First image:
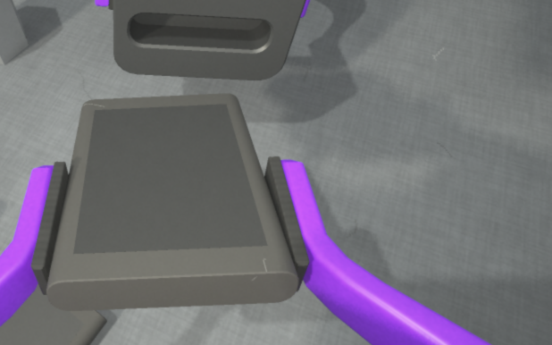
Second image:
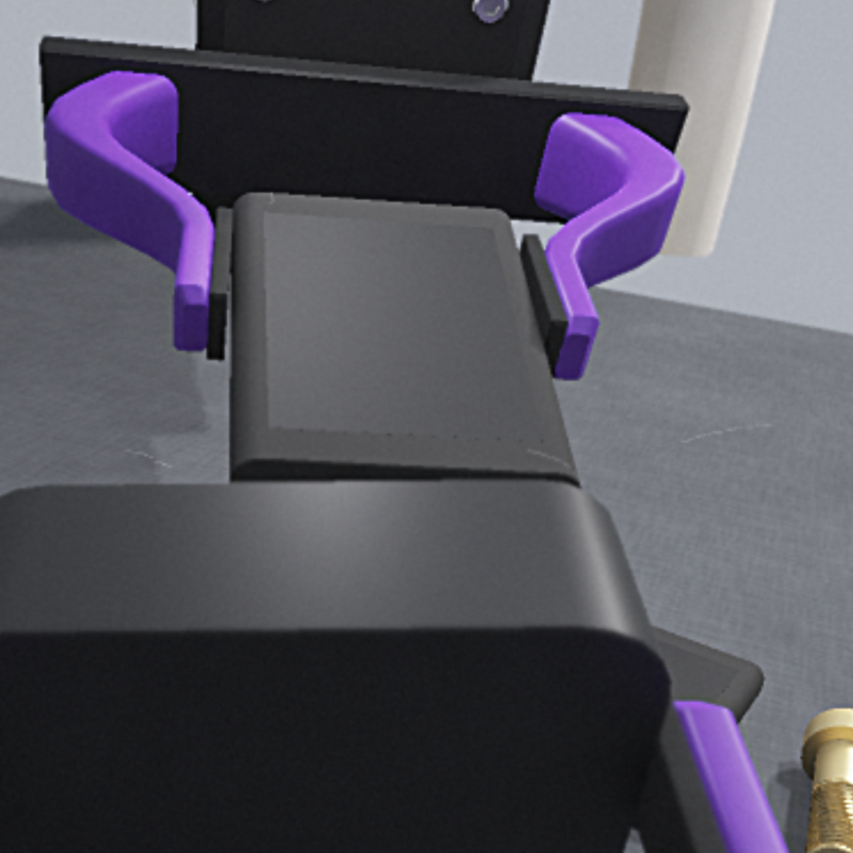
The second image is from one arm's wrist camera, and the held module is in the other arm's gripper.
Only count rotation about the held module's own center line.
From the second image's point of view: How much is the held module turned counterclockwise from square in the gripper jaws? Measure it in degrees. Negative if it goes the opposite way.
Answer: 0
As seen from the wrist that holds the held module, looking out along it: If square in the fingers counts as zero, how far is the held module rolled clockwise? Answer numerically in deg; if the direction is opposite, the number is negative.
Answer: 0
